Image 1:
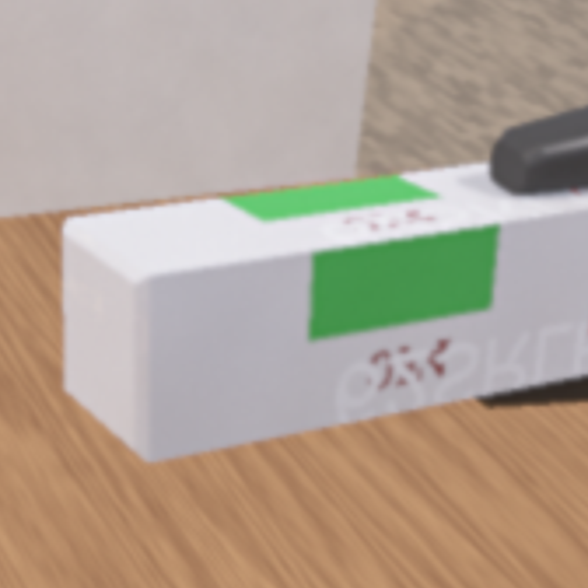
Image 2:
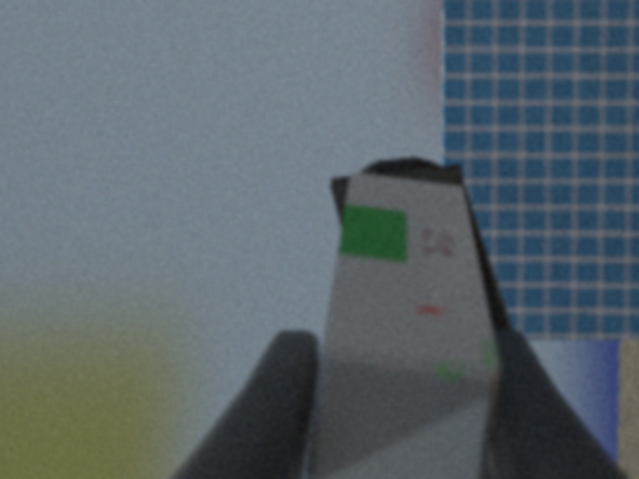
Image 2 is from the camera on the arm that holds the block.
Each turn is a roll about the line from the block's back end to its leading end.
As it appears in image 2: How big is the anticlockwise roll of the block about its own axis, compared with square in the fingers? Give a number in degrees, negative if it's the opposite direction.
-7.6
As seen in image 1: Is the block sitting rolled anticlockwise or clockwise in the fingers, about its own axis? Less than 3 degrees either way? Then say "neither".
anticlockwise
